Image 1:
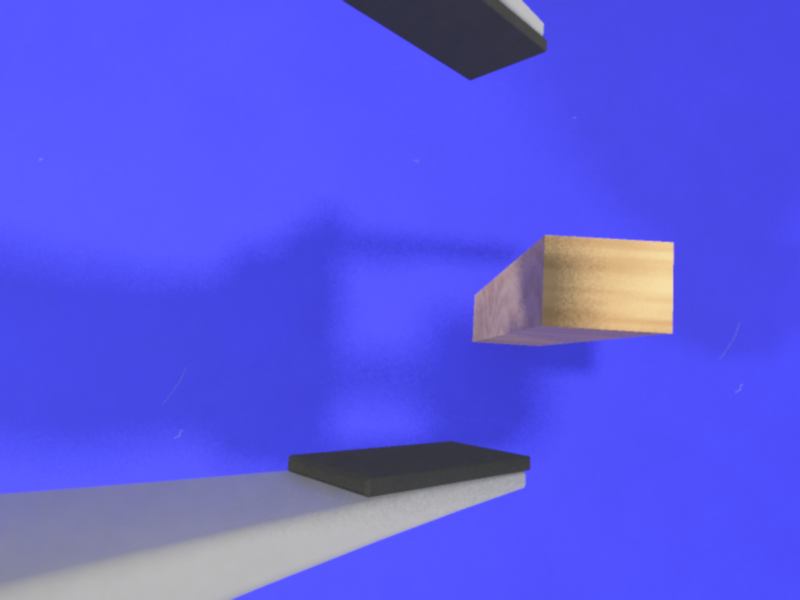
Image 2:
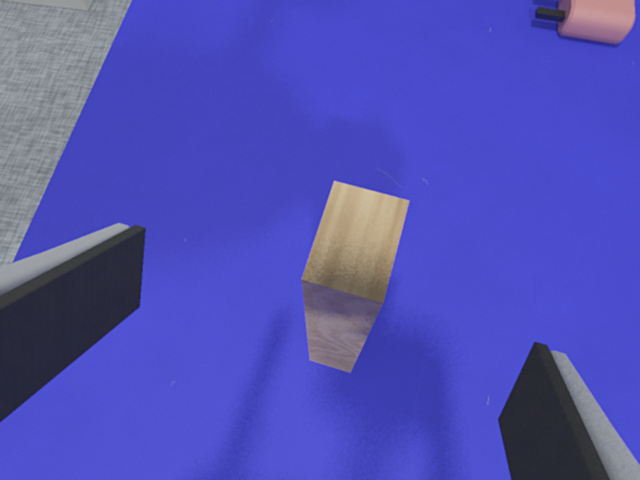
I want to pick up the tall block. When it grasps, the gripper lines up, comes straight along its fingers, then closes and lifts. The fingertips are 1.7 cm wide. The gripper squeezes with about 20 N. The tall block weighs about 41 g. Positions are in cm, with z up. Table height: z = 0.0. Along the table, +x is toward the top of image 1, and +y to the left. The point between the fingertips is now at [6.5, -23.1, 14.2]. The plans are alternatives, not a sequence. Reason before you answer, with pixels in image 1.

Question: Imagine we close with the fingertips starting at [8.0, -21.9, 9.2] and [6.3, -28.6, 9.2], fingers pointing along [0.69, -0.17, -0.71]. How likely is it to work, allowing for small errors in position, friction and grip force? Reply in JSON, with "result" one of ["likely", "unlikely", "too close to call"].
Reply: Open fingertips: [418, 234] and [671, 295]
Their height above the table: 9.2 cm
Way in: clear.
The fingers overlap it by 3.3 cm from their tips.
Width at the pads: 3.0 cm
Once gripped, the pads press on it head-on.
Weight: about 41 g
Center of mass: [541, 308]
The pads can hold that.
Answer: {"result": "likely"}

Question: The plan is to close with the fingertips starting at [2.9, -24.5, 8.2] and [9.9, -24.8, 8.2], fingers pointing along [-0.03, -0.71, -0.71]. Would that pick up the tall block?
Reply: Open fingertips: [514, 419] and [517, 176]
Their height above the table: 8.2 cm
Way in: clear.
The fingers overlap it by 1.1 cm from their tips.
Width at the pads: 1.9 cm
Once gripped, the pads press on it head-on.
Weight: about 41 g
Center of mass: [541, 308]
The pads can hold that.
Answer: Yes.
